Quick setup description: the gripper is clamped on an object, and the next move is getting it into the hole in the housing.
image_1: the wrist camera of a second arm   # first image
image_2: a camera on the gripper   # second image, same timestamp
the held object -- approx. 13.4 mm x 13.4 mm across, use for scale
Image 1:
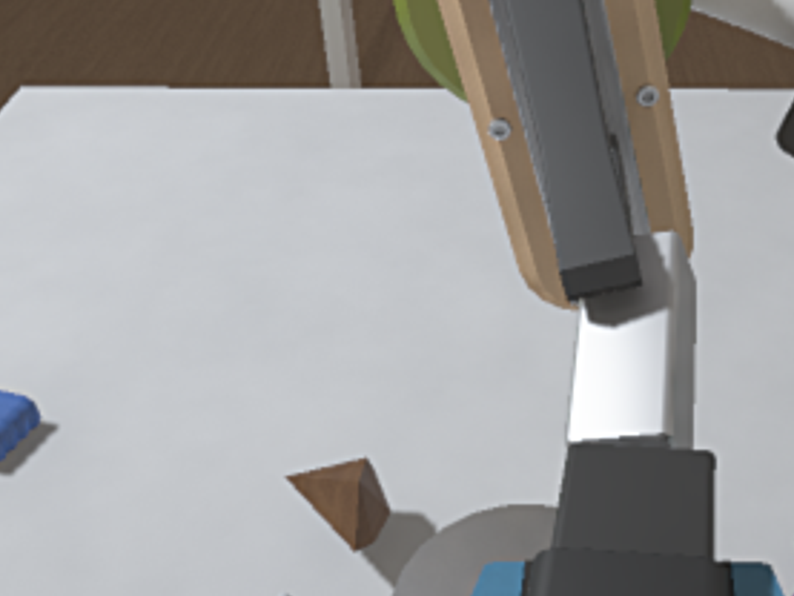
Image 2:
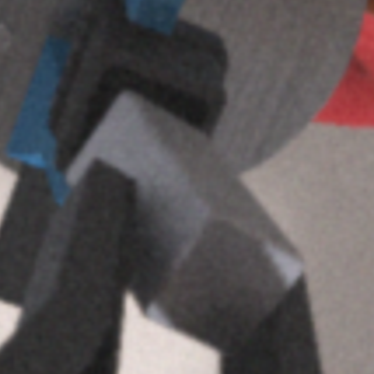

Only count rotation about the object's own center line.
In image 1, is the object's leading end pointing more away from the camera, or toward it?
Toward
